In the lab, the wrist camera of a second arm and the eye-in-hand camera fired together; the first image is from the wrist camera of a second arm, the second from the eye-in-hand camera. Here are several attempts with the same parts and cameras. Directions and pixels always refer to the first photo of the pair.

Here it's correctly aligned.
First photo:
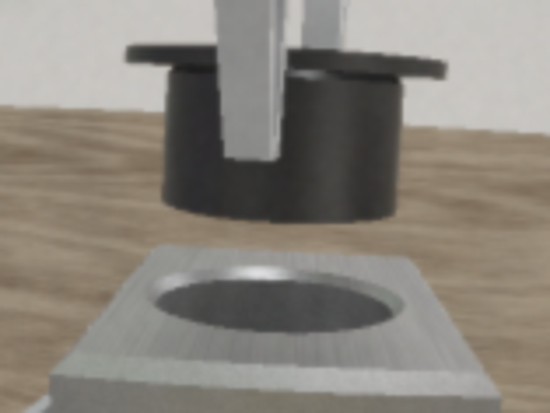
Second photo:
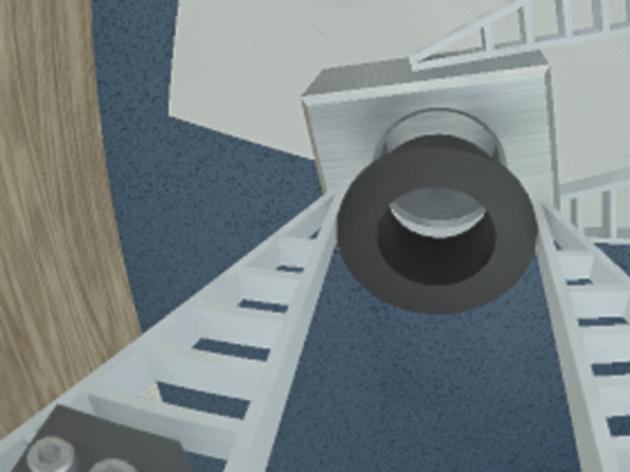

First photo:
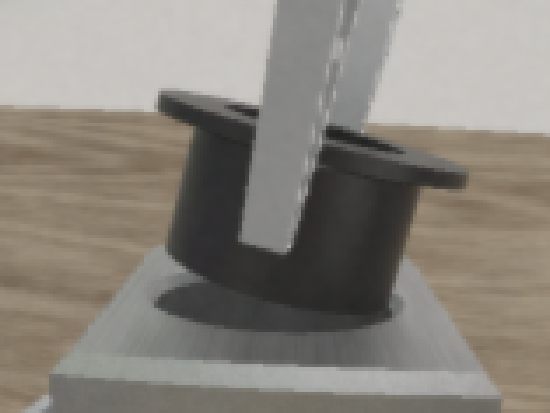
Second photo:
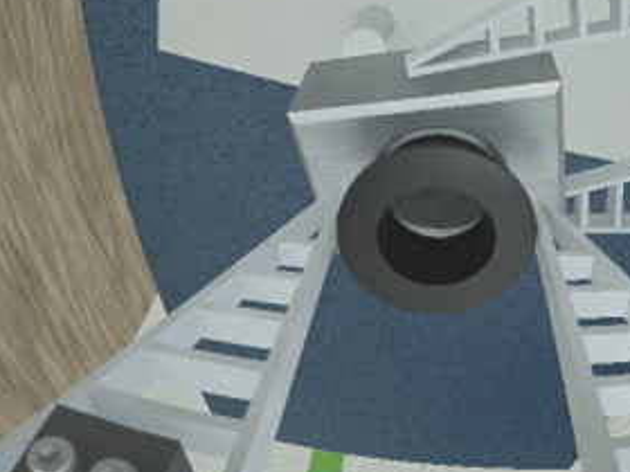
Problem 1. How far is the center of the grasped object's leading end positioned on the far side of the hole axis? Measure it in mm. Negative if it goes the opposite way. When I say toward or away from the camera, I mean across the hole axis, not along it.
0.2
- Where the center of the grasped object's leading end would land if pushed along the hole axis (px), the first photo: (276, 295)
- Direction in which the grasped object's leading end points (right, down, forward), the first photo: [-0.25, 0.96, 0.14]

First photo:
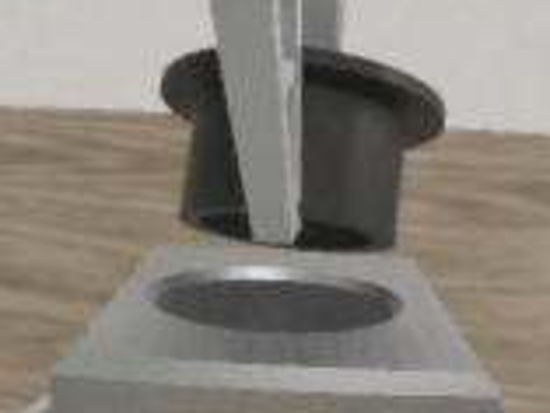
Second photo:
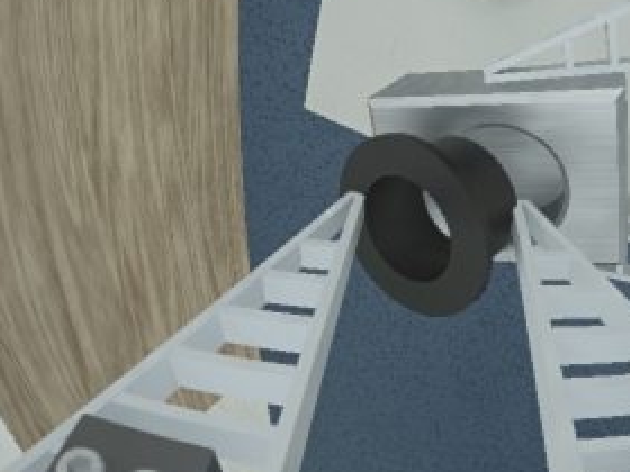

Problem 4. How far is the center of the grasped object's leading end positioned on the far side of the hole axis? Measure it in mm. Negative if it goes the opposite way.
6.3
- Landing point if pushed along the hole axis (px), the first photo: (283, 284)
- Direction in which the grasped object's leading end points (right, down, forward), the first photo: [-0.12, 0.97, -0.22]

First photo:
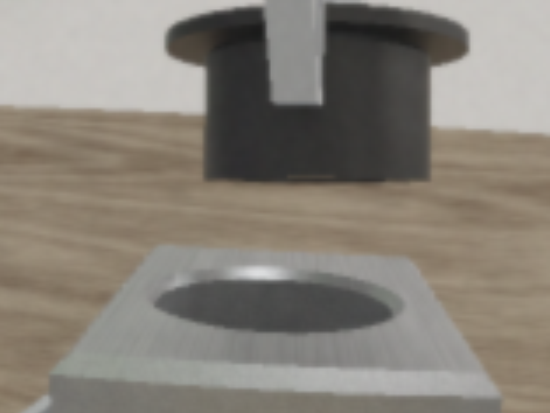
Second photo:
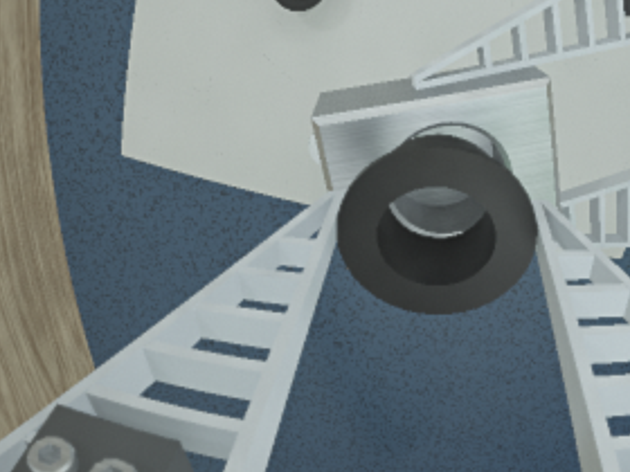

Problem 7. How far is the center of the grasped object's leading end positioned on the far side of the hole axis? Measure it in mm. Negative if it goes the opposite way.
3.6
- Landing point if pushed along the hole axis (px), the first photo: (311, 290)
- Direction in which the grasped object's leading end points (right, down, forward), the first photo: [0.00, 1.00, -0.02]

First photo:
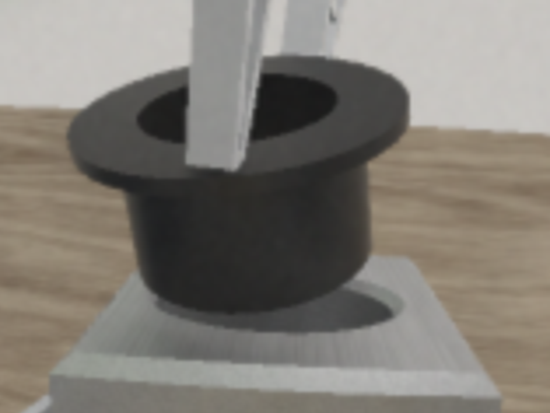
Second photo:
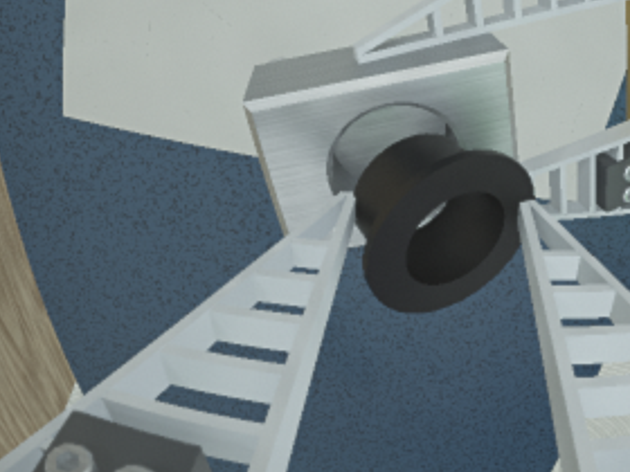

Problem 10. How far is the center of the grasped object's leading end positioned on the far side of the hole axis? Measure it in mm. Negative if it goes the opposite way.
-1.5
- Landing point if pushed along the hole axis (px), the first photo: (252, 297)
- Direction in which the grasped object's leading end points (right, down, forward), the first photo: [0.09, 0.90, 0.42]
